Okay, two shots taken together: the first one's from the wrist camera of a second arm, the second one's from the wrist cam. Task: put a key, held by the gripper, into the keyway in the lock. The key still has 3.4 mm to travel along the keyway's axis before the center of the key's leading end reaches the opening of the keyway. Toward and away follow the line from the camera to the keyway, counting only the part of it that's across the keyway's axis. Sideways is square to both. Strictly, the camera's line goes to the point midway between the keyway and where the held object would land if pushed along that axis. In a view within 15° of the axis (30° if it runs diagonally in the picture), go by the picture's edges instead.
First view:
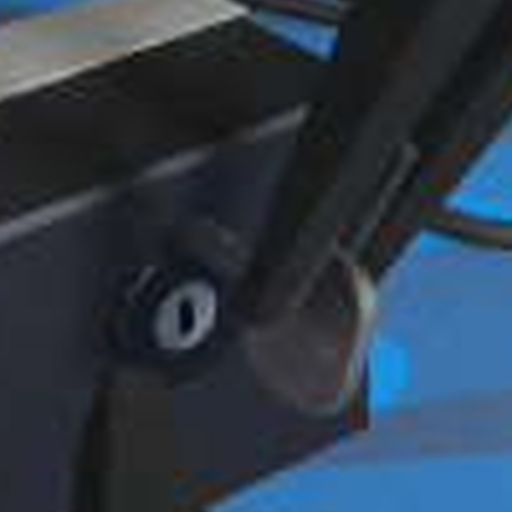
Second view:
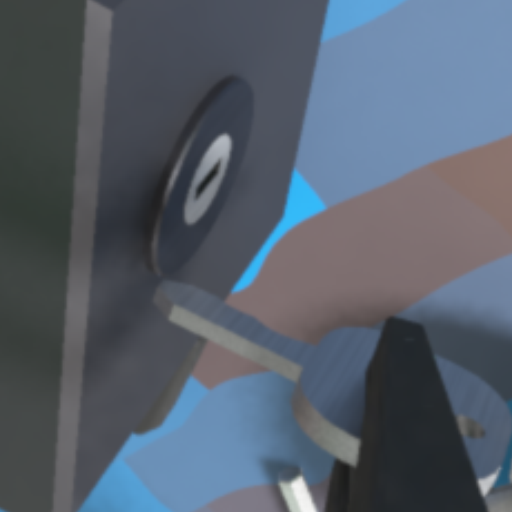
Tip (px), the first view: [188, 227]
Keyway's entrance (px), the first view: [186, 316]
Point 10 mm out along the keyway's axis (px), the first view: [224, 343]
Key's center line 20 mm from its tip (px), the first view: [262, 285]
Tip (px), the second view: [158, 290]
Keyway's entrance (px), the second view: [207, 179]
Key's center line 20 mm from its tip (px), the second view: [315, 366]
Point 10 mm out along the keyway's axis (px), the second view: [279, 209]
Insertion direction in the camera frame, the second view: [-0.91, -0.37, 0.18]
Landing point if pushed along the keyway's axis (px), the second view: [132, 278]
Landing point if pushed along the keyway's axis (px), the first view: [176, 219]
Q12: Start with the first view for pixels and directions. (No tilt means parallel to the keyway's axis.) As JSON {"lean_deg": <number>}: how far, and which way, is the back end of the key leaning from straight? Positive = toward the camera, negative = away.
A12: {"lean_deg": 1.8}
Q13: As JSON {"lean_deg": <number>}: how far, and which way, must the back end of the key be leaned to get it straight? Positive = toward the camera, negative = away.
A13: {"lean_deg": -1.8}
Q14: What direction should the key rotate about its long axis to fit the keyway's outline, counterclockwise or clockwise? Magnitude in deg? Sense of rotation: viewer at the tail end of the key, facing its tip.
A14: Hard to tell from this view: somewhere between 5.0° counterclockwise and 37.0° counterclockwise. A closer look or another angle would help.
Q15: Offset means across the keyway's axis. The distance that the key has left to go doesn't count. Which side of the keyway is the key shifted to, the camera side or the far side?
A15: The camera side, 14.6 mm.
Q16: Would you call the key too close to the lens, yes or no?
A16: Yes
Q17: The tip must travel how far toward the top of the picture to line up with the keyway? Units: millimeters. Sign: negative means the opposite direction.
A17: -11.8
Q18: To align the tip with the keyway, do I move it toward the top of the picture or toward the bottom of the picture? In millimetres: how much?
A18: 11.8 mm down
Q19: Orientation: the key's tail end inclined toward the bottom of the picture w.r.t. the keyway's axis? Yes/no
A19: Yes
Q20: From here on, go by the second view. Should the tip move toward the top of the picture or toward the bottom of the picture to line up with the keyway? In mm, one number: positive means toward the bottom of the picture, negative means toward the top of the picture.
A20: -14.4
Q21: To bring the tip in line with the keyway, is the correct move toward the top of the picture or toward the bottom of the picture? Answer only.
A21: Up
